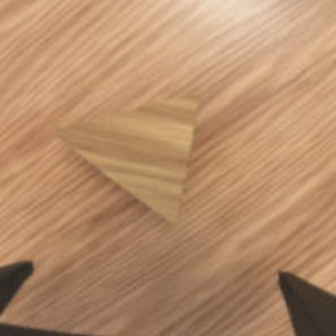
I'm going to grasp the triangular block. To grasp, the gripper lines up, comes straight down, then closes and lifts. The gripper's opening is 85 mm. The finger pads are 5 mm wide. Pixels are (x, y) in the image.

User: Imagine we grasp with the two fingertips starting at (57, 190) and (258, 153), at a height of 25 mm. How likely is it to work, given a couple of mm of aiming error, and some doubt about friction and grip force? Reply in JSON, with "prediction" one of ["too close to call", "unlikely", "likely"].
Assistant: {"prediction": "too close to call"}
